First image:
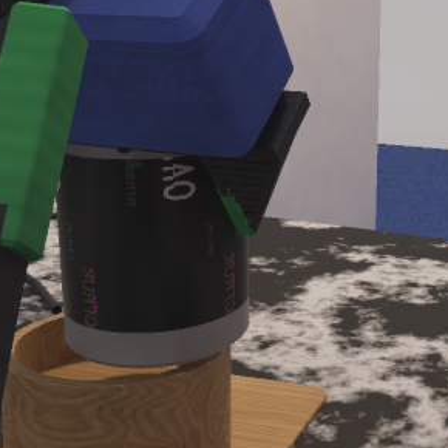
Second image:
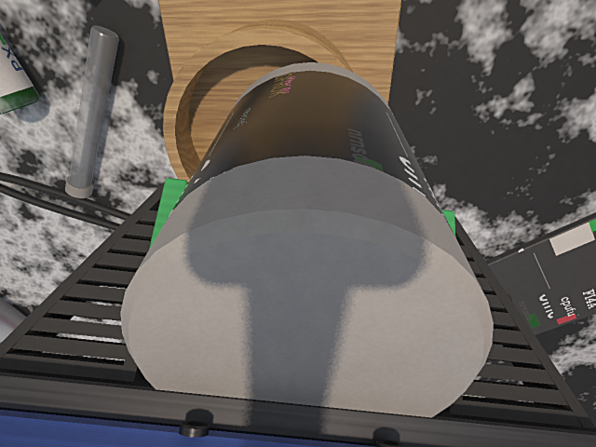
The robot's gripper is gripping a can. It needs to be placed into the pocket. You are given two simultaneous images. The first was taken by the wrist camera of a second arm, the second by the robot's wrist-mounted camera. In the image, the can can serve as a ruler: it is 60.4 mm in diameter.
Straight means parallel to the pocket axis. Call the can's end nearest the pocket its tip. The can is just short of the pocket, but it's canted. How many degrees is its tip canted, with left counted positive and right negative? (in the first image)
-2°
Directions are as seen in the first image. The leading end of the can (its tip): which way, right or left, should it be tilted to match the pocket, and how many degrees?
Left, 2°
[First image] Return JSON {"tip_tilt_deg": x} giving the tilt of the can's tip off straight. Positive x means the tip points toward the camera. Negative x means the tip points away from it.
{"tip_tilt_deg": -2}
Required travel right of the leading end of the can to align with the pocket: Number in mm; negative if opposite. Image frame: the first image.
-13
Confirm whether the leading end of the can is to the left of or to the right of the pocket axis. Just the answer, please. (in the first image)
right
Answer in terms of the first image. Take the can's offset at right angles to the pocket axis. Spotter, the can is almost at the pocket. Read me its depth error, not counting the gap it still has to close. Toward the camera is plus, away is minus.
+8 mm
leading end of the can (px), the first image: (159, 331)
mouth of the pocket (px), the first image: (119, 339)
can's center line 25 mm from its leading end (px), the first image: (156, 260)
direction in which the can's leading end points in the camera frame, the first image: [0.00, 0.98, 0.20]
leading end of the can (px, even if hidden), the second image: (309, 154)
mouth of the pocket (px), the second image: (267, 147)
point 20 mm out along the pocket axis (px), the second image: (260, 170)
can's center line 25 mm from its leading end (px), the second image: (308, 190)
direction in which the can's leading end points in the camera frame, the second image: [0.05, -0.60, 0.80]
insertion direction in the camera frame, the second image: [0.04, -0.55, 0.83]
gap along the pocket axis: 5 mm
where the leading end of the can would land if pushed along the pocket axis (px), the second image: (310, 148)
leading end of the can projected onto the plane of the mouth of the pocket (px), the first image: (159, 345)
